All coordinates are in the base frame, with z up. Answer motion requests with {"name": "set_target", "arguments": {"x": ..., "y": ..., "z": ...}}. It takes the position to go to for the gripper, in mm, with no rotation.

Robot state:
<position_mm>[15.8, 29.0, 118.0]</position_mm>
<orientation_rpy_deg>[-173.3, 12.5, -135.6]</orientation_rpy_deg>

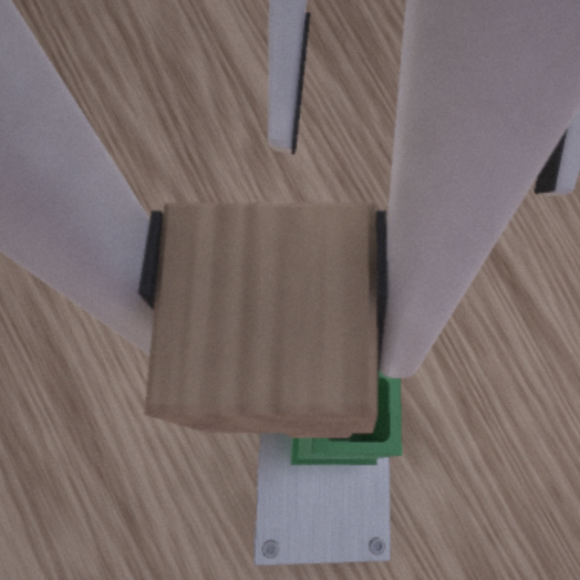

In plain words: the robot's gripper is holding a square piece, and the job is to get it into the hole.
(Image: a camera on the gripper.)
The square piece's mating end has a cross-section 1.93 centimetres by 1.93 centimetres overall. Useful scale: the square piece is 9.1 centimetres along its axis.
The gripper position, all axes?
[15.8, 29.0, 118.0]

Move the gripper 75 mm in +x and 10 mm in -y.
{"name": "set_target", "arguments": {"x": 90.8, "y": 19.0, "z": 118.0}}
